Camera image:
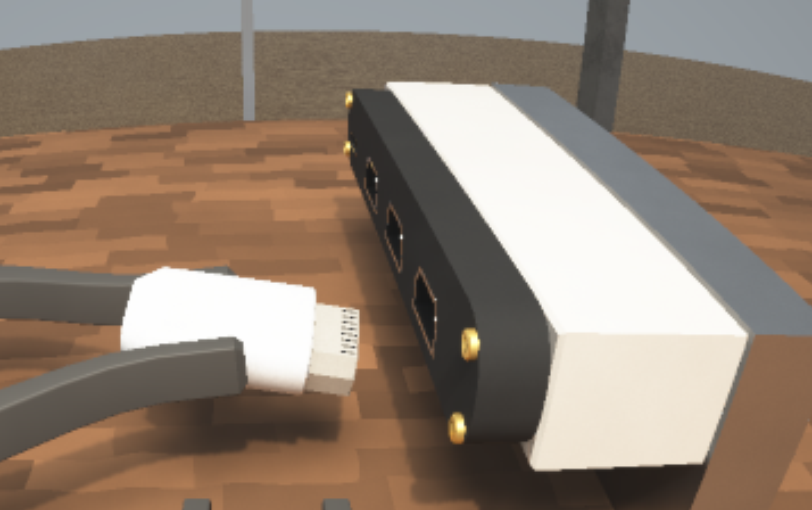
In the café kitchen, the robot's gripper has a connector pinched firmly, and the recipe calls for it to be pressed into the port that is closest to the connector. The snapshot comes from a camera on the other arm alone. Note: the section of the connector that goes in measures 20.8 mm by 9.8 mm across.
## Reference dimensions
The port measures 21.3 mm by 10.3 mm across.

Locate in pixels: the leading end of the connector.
[354, 347]
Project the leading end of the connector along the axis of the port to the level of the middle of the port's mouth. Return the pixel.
[419, 346]
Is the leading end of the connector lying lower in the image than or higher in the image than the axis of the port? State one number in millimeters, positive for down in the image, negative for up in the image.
8.8
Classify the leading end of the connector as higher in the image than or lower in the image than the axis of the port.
lower
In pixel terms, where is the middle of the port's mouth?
[425, 307]
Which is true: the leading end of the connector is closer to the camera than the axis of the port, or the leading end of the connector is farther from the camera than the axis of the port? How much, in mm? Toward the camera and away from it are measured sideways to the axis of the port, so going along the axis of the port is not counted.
Can't tell exactly from this view: somewhere between 2.0 mm closer and 8.0 mm farther. A closer look or another angle would help.
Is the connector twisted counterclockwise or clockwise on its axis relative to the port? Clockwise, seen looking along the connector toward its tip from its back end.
clockwise
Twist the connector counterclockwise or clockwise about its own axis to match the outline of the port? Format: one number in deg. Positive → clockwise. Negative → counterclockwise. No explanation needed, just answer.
-17
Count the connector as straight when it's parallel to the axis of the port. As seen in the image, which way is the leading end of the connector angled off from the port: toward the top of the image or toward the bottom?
bottom
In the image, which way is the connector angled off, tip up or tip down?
Tip down
